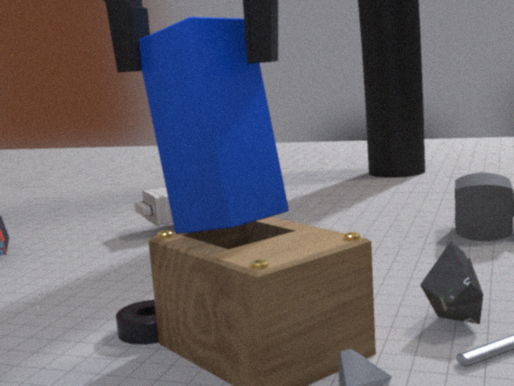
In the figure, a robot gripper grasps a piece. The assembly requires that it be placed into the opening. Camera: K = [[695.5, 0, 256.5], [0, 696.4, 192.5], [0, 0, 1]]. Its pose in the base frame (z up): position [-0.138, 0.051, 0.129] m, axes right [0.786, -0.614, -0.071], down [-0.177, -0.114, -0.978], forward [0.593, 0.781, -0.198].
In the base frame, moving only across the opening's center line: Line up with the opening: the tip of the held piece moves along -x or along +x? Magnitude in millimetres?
2.6 mm +x
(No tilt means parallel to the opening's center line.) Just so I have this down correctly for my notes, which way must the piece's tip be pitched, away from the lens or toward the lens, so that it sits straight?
Away
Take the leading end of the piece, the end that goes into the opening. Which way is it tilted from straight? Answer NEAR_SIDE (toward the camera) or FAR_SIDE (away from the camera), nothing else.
NEAR_SIDE
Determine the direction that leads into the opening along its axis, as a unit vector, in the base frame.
[0.00, 0.00, -1.00]
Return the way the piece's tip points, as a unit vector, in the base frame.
[0.01, -0.20, -0.98]
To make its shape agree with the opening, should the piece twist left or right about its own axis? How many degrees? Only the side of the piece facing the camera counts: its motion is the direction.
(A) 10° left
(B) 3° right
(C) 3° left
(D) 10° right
A
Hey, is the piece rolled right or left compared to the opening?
Right
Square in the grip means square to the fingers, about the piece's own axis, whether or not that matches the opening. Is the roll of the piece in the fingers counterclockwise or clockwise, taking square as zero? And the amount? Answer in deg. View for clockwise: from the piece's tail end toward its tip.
31° clockwise
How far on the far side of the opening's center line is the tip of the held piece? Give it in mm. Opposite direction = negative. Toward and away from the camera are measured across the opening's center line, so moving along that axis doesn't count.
-1.6
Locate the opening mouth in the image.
(238, 232)
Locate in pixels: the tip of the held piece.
(232, 223)
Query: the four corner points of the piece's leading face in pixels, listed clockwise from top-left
(177, 234), (232, 219), (287, 211), (232, 227)
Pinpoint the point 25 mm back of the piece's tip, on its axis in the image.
(221, 167)
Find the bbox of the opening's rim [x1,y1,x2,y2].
[181, 218, 296, 249]
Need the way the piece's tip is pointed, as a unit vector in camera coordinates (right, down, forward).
[0.20, 0.98, 0.04]
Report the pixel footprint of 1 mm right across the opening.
2.3
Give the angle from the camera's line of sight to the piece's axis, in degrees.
86
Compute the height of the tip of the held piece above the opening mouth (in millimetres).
5.1
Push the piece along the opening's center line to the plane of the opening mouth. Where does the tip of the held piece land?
(233, 234)
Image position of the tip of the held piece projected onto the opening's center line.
(237, 221)
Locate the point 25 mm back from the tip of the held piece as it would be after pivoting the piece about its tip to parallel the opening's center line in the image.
(228, 167)
